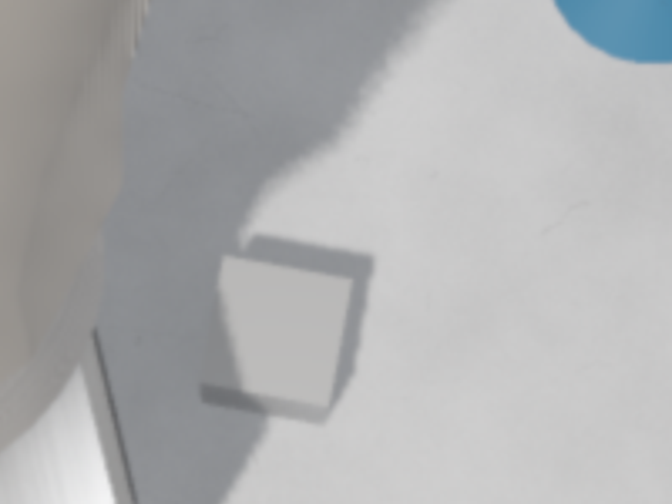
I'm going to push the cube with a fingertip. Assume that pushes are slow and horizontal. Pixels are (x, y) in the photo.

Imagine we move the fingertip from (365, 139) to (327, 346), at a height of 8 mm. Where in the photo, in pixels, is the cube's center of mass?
(275, 342)

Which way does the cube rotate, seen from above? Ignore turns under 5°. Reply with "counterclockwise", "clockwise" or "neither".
clockwise
